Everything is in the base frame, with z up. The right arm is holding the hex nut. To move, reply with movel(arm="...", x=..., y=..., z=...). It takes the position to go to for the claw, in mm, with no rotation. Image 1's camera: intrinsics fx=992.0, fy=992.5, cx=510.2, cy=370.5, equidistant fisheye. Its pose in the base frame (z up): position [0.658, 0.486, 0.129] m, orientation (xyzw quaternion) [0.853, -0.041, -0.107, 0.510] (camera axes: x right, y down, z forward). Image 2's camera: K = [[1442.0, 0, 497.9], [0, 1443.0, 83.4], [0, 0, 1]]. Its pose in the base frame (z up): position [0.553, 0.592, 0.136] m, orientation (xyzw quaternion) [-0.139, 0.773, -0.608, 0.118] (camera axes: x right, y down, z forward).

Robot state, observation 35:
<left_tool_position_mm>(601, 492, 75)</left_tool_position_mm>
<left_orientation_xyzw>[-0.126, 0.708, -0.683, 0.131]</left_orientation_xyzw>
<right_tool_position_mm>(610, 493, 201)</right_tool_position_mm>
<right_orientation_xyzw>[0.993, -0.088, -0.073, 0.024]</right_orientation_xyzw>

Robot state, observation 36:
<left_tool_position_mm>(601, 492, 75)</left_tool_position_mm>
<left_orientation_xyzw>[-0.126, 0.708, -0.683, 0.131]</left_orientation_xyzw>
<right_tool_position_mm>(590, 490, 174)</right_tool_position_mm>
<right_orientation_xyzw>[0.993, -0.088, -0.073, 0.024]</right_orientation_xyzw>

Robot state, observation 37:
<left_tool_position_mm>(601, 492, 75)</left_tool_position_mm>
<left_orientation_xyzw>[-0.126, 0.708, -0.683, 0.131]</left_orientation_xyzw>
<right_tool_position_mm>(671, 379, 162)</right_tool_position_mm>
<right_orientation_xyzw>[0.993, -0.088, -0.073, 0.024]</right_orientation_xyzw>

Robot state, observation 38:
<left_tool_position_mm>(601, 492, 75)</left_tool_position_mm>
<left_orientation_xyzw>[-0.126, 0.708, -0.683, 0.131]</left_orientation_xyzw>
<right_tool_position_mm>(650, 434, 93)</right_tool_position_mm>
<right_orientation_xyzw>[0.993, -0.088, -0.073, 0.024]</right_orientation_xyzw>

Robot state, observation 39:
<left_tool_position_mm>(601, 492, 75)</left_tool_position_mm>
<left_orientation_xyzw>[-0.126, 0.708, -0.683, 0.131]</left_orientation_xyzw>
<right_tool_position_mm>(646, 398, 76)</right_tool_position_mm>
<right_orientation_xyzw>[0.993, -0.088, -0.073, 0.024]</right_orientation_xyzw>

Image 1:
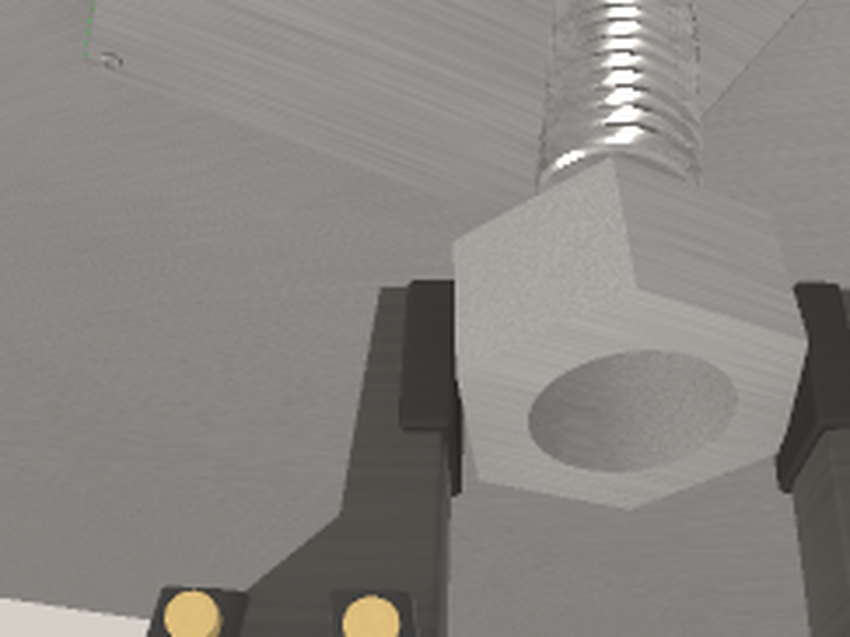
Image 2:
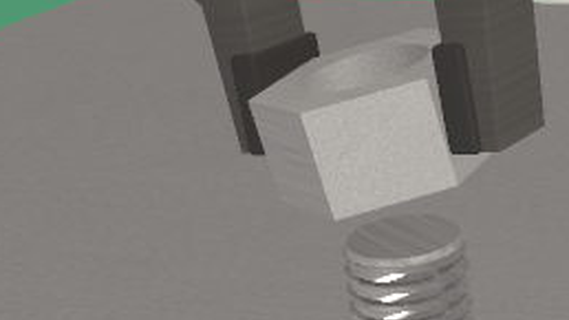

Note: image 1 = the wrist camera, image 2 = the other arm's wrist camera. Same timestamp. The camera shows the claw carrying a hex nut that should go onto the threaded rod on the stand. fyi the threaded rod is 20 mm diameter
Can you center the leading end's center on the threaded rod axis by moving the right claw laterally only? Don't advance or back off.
movel(arm="right", x=646, y=398, z=76)
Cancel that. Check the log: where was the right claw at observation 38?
(650, 434, 93)
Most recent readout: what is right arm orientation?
[0.993, -0.088, -0.073, 0.024]
